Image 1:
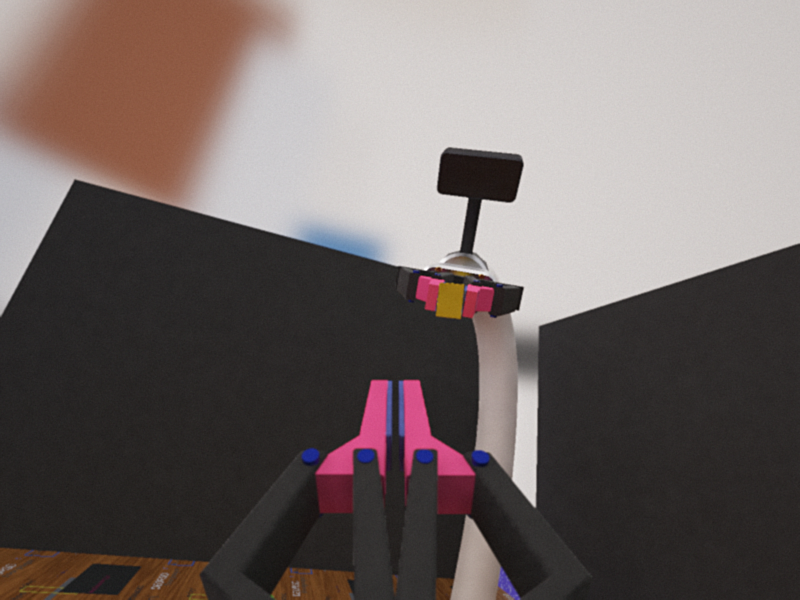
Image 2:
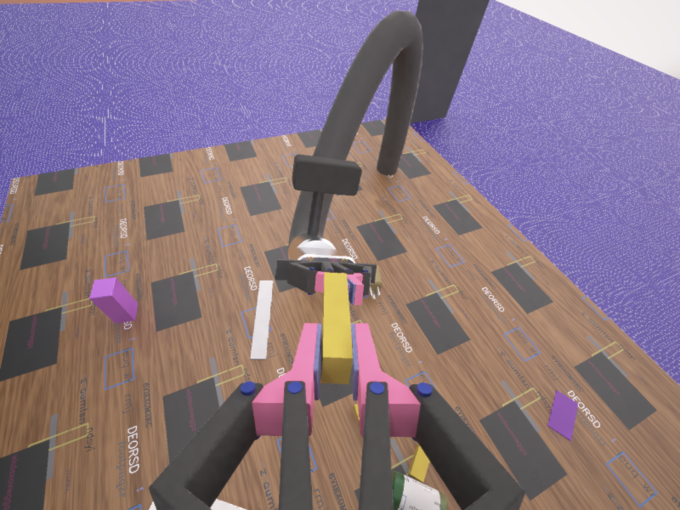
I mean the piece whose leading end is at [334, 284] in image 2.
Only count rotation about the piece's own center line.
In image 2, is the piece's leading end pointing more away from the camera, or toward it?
Away

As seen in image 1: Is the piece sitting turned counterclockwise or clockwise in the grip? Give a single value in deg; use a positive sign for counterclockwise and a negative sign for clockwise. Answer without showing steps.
4.4
